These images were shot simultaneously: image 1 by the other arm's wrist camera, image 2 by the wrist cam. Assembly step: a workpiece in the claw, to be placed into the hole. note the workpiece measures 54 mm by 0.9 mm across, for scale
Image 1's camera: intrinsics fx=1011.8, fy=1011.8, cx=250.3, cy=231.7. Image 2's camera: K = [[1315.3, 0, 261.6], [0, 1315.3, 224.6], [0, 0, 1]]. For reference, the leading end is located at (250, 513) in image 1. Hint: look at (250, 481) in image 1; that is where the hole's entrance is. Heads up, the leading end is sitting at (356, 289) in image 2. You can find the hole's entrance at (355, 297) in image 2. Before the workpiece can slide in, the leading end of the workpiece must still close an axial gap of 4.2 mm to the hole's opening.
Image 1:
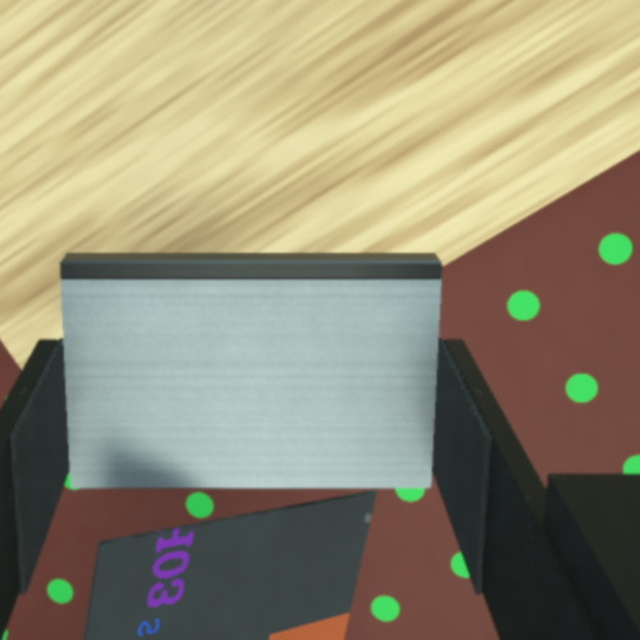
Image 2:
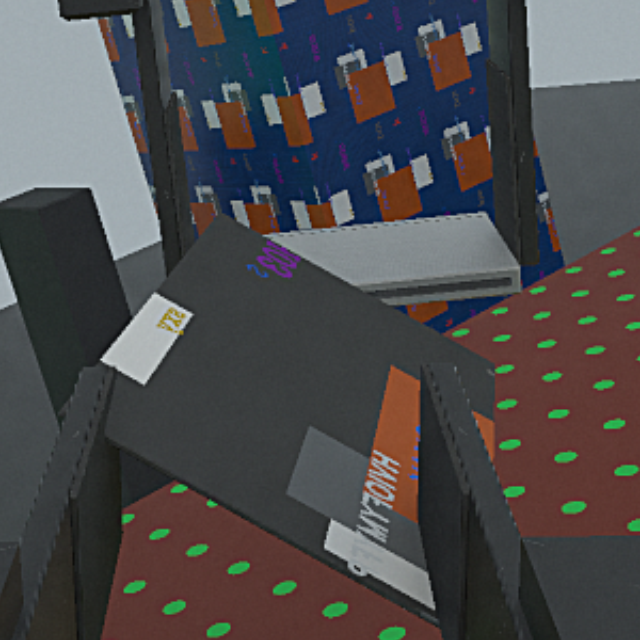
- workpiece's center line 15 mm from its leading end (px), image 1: (235, 594)
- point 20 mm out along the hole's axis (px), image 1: (250, 588)
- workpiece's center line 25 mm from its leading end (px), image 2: (338, 339)
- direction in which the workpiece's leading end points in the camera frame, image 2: [0.18, -0.27, 0.95]
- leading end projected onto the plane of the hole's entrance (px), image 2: (354, 281)
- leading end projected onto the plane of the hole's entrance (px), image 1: (250, 490)
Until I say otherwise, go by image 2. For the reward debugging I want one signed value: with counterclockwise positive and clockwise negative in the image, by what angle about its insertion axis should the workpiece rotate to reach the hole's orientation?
33°
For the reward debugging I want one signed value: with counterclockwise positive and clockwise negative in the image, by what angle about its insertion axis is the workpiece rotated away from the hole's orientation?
-33°
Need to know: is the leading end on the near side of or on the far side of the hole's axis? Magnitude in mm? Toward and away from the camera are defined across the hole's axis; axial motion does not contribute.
near side, 3 mm
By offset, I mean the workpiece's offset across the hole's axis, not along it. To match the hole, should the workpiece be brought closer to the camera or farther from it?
Farther
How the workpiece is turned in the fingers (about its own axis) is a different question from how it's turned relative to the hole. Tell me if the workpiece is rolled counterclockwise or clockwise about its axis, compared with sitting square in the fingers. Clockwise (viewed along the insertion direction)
clockwise
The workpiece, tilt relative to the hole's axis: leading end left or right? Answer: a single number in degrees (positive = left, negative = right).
-10
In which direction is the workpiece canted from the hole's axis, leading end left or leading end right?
right
